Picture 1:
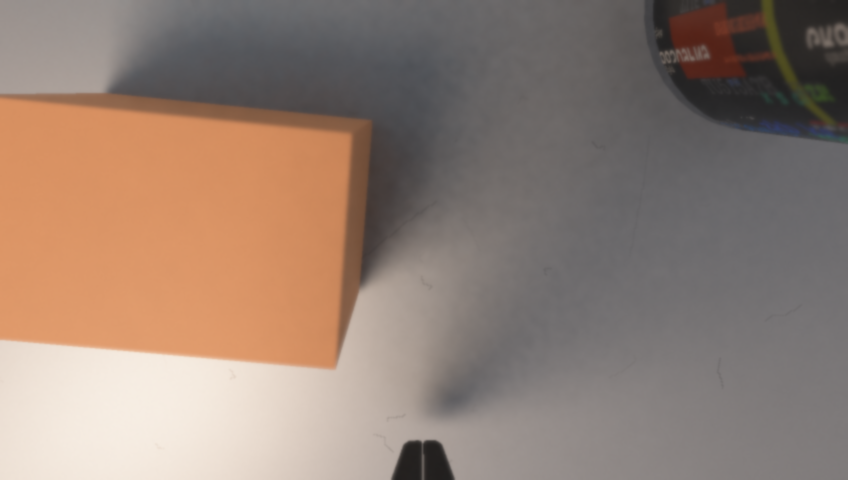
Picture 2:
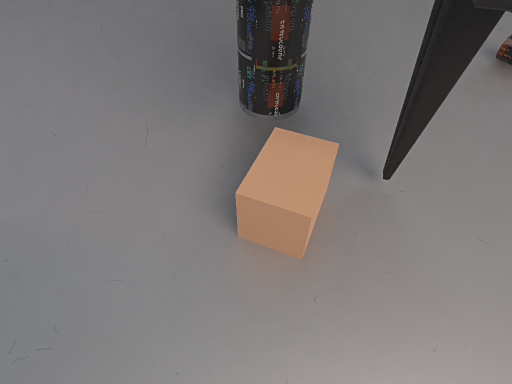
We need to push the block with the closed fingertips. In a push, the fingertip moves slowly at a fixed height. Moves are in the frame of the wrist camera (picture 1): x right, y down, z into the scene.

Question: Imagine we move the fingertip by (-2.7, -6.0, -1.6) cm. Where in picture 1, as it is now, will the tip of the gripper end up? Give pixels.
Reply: (293, 179)

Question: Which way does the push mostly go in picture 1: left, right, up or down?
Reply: up

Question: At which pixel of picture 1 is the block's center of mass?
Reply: (205, 214)

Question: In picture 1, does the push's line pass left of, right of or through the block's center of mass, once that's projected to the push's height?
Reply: Right of it

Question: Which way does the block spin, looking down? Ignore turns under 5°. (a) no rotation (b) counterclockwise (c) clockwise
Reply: b
